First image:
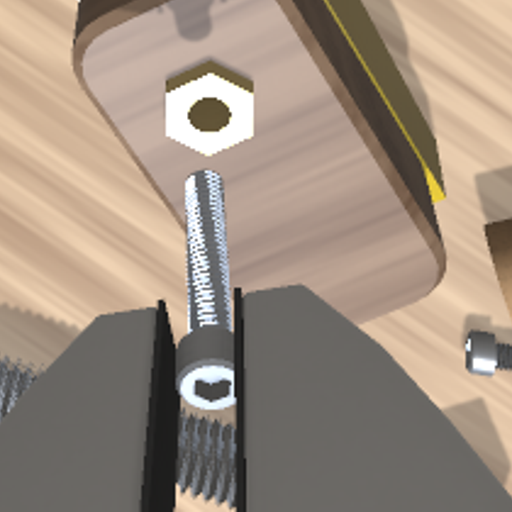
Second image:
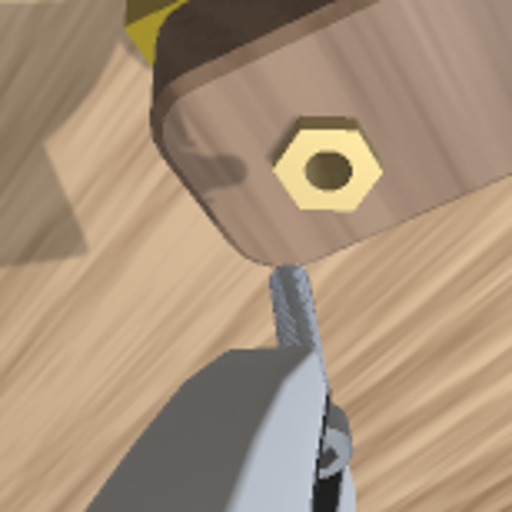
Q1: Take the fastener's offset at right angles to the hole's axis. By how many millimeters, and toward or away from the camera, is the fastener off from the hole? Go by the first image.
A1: 4.8 mm toward the camera.
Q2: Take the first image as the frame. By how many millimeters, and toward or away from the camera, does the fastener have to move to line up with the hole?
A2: 4.8 mm away from the camera.
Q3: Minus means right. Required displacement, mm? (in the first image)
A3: -0.7 mm
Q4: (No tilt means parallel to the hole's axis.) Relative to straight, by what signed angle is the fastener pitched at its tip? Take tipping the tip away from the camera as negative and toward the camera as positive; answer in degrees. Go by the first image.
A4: +3.3°
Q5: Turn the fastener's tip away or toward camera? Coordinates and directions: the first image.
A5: away
